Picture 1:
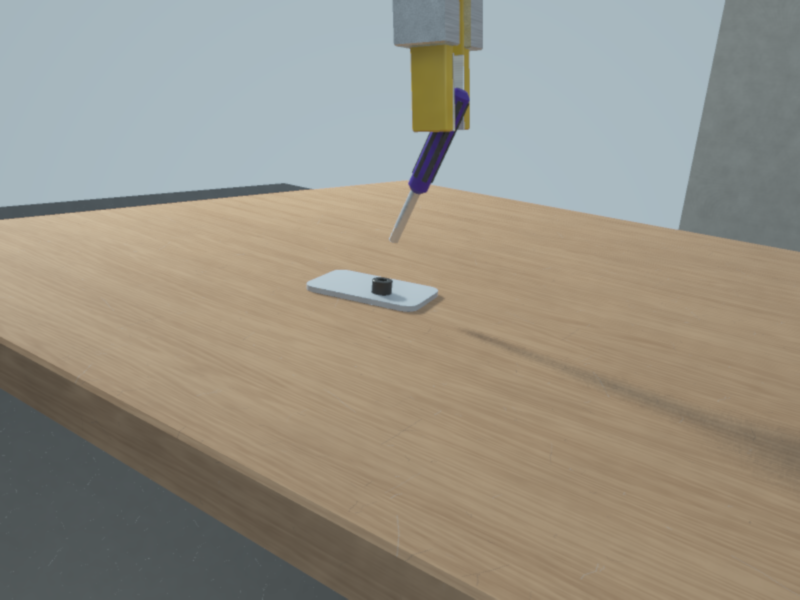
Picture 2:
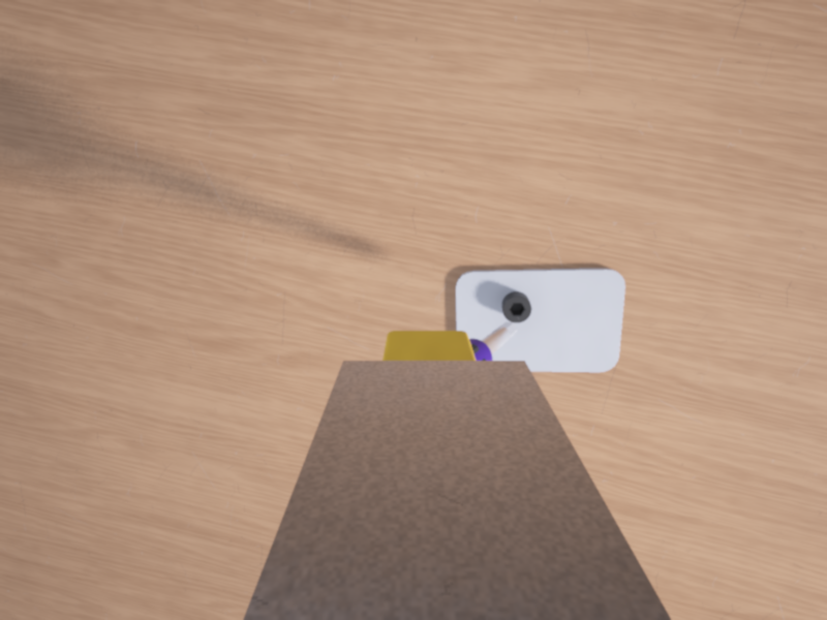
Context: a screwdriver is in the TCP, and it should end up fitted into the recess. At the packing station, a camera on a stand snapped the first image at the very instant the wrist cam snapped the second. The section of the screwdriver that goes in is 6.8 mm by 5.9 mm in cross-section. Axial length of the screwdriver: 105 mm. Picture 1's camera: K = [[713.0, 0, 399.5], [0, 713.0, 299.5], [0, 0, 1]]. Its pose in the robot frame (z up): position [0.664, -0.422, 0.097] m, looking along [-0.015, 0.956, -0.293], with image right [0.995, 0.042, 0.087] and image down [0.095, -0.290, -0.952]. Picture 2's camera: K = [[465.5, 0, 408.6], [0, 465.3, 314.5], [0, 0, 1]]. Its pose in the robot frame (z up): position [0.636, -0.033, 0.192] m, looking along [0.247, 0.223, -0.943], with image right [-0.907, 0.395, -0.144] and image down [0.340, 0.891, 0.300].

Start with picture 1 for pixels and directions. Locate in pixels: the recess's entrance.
(382, 279)
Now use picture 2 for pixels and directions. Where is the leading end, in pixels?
(509, 328)
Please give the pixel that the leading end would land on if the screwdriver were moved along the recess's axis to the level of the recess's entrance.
(506, 310)
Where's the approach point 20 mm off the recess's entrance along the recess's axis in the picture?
(520, 322)
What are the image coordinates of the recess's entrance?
(517, 309)
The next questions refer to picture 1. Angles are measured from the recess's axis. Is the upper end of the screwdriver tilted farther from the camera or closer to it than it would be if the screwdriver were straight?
closer
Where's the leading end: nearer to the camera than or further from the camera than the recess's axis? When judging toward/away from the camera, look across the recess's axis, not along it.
nearer
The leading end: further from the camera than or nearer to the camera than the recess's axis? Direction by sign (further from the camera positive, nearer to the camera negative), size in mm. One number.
-1.8
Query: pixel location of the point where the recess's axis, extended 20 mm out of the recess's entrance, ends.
(384, 250)
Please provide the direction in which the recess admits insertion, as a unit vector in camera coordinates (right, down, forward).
[-0.09, 0.95, 0.29]
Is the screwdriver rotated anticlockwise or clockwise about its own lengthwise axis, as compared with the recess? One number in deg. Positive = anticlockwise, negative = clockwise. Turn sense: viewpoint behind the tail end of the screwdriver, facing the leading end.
-2
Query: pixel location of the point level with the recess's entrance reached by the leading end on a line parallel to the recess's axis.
(389, 280)
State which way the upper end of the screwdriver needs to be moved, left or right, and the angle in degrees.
Left, 18 degrees
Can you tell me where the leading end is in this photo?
(393, 241)
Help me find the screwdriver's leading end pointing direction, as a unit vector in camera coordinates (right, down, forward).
[-0.39, 0.80, 0.45]
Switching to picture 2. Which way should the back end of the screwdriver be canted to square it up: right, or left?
It should be canted right.
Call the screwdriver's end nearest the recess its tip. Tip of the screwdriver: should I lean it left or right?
Left.
